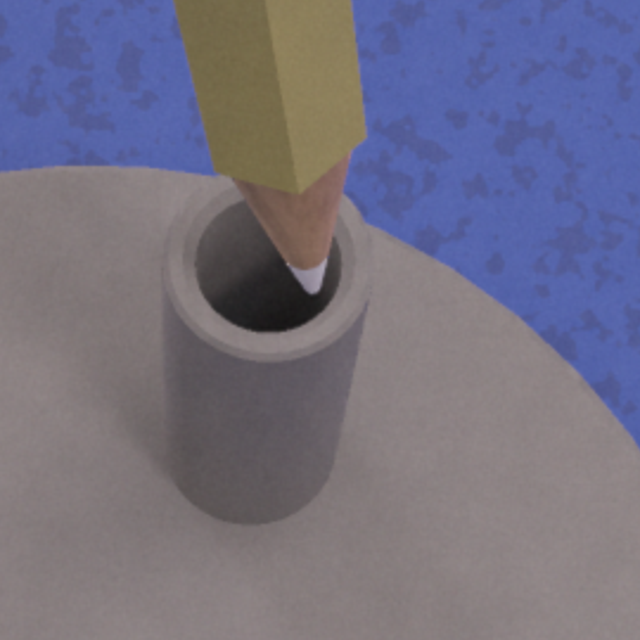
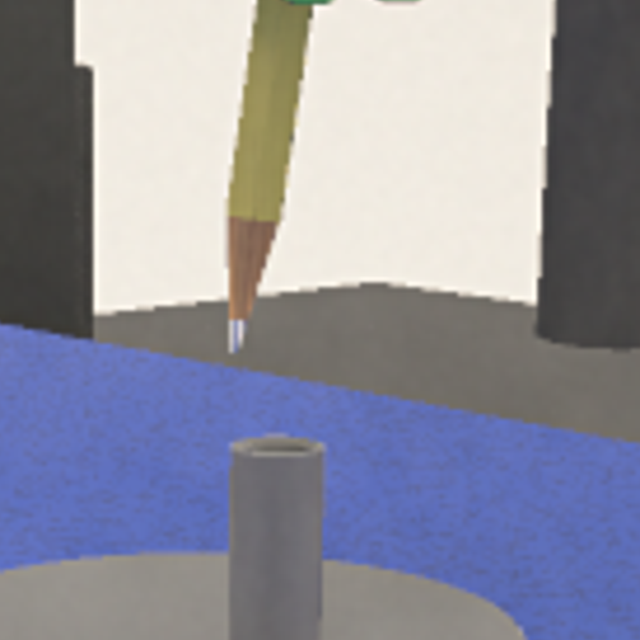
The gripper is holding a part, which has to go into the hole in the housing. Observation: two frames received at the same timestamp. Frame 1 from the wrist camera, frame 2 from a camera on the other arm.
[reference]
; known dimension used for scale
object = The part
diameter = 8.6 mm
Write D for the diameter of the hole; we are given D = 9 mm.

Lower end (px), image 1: [312, 286]
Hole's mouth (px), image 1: [268, 259]
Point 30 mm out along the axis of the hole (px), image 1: [296, 3]
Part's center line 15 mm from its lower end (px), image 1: [288, 150]
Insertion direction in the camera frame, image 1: [0.00, 0.22, 0.97]
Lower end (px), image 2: [233, 353]
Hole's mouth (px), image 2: [277, 444]
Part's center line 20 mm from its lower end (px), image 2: [255, 204]
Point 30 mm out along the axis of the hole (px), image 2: [281, 221]
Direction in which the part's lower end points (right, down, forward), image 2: [-0.13, 0.97, 0.22]
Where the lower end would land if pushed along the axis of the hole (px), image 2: [232, 439]
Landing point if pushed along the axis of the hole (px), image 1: [300, 365]

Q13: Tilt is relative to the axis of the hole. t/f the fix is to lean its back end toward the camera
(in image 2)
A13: true

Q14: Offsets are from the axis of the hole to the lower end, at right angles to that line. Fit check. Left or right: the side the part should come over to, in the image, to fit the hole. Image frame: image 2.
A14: Right

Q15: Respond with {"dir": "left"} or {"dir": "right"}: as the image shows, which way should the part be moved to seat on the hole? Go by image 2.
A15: {"dir": "right"}

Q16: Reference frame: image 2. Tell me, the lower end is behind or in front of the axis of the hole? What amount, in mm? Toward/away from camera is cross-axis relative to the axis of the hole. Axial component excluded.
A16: Behind, 3 mm

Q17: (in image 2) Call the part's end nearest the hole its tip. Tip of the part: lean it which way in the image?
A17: Right

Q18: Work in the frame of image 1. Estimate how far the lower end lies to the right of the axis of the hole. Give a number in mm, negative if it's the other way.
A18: 3

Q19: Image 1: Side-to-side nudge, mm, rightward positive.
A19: -3 mm
